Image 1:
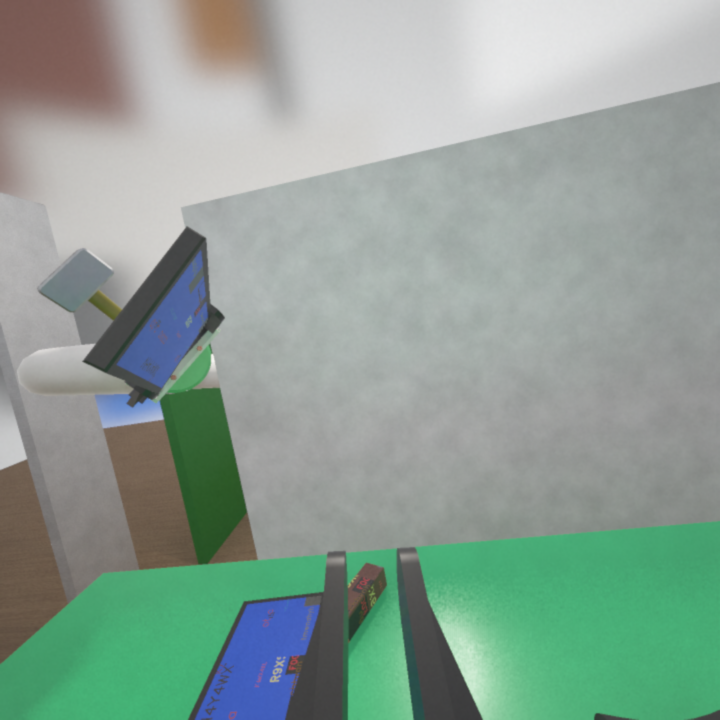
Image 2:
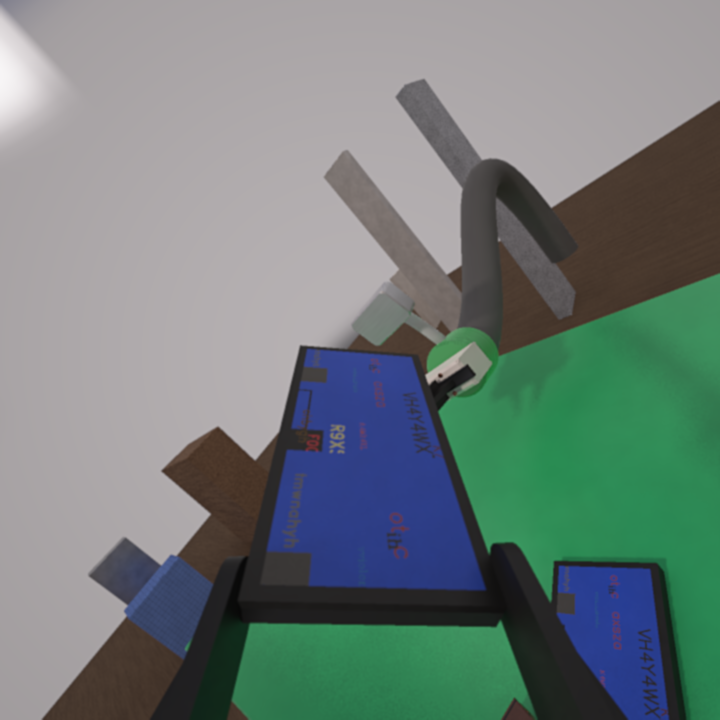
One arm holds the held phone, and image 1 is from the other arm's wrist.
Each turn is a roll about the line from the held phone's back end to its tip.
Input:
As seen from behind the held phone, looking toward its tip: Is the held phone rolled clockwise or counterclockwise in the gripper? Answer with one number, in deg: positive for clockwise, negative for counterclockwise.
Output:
+8
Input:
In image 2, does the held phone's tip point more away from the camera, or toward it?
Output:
Away
